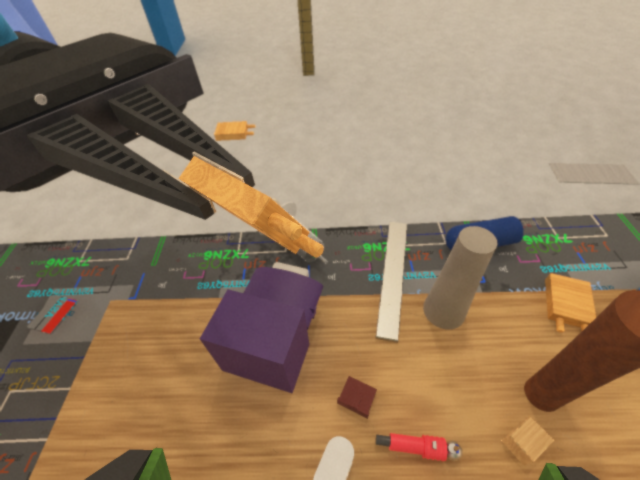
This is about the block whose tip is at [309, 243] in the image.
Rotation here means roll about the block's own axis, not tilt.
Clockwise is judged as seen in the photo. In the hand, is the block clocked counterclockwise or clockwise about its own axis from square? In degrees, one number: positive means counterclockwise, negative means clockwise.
27.2

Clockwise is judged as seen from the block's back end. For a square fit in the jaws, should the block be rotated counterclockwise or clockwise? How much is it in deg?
counterclockwise, 27.2 deg

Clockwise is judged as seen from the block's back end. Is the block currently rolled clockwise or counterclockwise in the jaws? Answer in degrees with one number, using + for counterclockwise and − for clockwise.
-27.2

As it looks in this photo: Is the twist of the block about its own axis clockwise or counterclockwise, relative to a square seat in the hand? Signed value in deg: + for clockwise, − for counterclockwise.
-27.2
